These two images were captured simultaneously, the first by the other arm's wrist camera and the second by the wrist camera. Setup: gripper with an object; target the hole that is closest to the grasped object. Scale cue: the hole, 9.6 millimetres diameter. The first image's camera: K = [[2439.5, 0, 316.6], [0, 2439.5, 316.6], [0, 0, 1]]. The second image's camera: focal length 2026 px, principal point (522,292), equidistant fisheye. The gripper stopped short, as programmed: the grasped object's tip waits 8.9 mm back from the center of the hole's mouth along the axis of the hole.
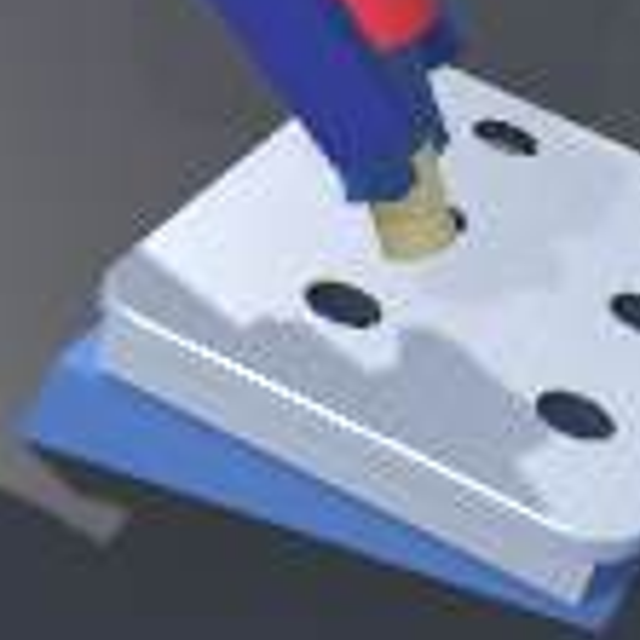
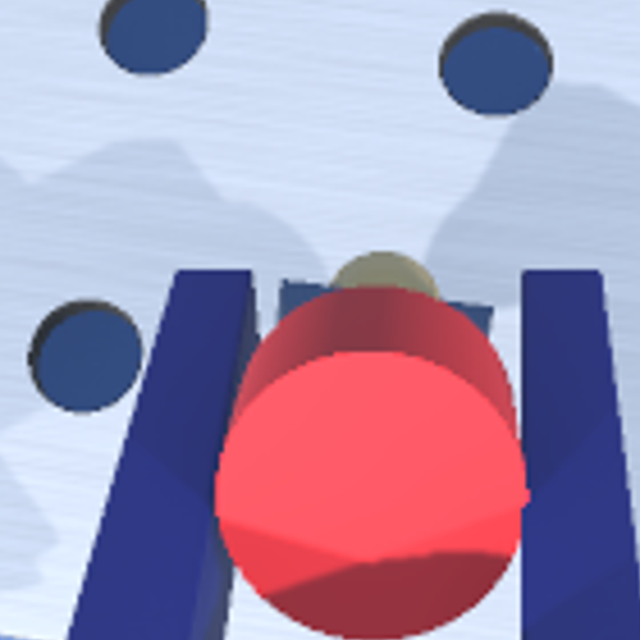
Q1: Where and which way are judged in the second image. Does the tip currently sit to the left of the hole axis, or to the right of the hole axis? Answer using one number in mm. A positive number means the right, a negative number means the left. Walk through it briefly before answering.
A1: Tip at (383,306), hole at (444,404)
Gap along the axis ≈ 8.9 mm
Pushed straight in, it lands at (390,336)
Its miss has a component of 55.6 px to the left
Scale that way ≈ 11.94 px/mm
Offset = 55.6 / 11.94 = 4.7 mm
=> -4.7

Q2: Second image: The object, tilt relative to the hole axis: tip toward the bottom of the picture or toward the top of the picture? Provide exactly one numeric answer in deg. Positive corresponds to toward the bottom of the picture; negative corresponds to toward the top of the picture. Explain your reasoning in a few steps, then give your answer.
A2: Tip at (383,306)
30 mm back along its center line: (375,429)
If it were straight, that would be at (353,177)
The difference has a component of 232.7 px toward the bottom of the picture
At about 14.62 px/mm, that's 232.7 / 14.62 = 15.9 mm
Its tail end leans asin(15.9 / 30) = 32° that way, so its tip points toward the top of the picture
=> -32

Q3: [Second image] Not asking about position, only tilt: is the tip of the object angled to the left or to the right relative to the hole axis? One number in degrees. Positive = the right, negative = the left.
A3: -3

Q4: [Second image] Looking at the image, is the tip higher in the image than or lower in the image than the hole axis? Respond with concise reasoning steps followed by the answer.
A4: Tip at (383,306), hole at (444,404)
Gap along the axis ≈ 8.9 mm
Pushed straight in, it lands at (390,336)
Its miss has a component of 68.1 px toward the top of the picture
Scale that way ≈ 11.58 px/mm
Offset = 68.1 / 11.58 = 5.9 mm
=> higher
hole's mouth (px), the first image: (343,303)
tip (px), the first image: (419,244)
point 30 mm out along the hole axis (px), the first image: (418,88)
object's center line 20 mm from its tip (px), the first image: (377,94)
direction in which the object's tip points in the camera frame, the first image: [0.27, 0.87, 0.42]
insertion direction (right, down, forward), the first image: [-0.28, 0.82, 0.50]
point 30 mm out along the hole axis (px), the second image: (428,301)
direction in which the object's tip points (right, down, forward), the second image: [-0.05, -0.26, 0.96]
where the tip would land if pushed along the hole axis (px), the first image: (398,305)
